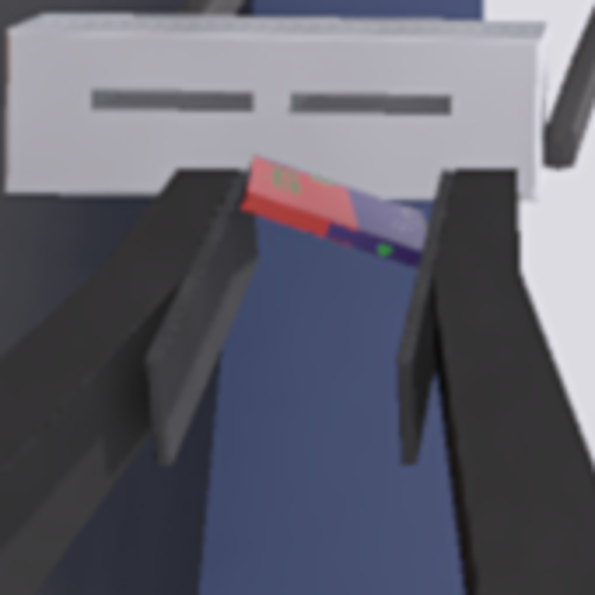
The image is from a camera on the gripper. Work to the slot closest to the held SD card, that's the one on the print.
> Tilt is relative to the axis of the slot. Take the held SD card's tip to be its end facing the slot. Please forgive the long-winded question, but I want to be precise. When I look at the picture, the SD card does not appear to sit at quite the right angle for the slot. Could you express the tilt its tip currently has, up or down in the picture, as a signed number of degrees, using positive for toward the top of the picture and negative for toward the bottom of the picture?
-7°
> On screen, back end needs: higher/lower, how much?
Lower, 7°
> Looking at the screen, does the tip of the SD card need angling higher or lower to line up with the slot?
Higher
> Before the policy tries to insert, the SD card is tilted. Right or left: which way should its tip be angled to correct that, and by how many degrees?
Right, 13 degrees
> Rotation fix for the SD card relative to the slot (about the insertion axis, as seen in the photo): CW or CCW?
CCW
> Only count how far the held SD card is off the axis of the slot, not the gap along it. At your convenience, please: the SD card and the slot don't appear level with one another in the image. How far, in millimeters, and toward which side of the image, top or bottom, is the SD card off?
Toward the bottom, 5.8 mm
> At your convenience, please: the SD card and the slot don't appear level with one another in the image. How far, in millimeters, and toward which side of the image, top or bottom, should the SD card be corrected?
Toward the top, 5.8 mm
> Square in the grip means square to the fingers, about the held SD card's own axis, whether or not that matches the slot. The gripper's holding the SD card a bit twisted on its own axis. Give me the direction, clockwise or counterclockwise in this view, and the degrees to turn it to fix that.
Counterclockwise, 21°
